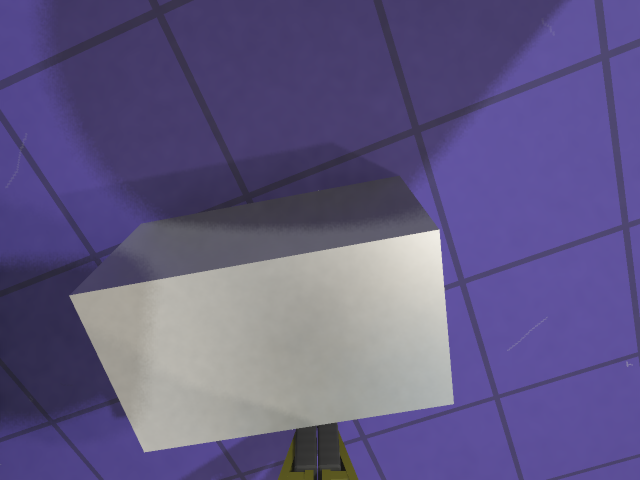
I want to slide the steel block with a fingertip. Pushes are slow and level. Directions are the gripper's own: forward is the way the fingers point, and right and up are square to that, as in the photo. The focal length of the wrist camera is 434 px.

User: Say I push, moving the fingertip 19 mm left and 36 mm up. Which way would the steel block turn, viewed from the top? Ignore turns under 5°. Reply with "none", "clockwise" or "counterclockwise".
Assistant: clockwise
